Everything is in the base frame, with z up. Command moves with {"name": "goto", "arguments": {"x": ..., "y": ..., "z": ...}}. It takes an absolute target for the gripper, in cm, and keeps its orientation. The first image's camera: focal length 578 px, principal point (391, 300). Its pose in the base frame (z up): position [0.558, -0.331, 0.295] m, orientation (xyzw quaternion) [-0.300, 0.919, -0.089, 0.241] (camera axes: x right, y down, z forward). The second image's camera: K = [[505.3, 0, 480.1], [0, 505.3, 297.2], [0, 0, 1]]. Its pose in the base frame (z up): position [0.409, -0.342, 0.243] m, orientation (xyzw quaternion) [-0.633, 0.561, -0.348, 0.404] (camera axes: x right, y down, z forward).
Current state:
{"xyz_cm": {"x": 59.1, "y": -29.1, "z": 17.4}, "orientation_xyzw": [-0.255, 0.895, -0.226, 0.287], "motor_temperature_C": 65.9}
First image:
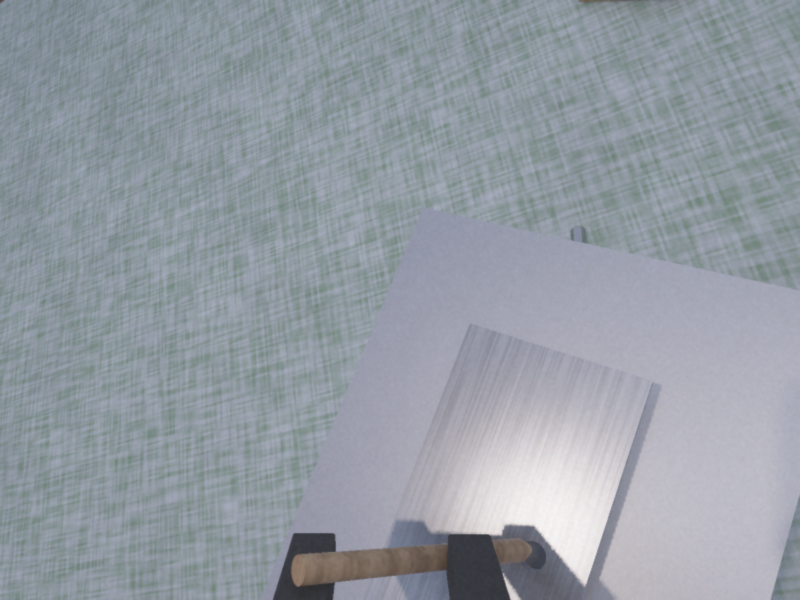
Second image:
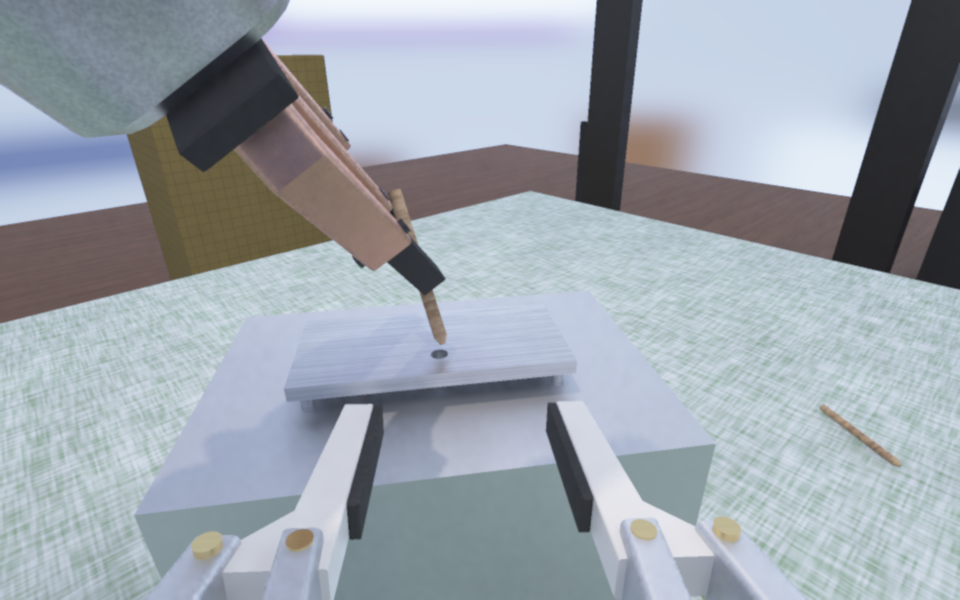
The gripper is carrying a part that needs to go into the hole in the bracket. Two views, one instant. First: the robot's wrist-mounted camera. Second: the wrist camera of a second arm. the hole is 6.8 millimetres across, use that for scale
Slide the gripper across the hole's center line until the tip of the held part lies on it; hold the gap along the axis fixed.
{"name": "goto", "arguments": {"x": 59.0, "y": -29.0, "z": 17.4}}
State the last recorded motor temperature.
65.9 C
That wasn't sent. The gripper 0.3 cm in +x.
{"name": "goto", "arguments": {"x": 59.4, "y": -29.1, "z": 17.4}}
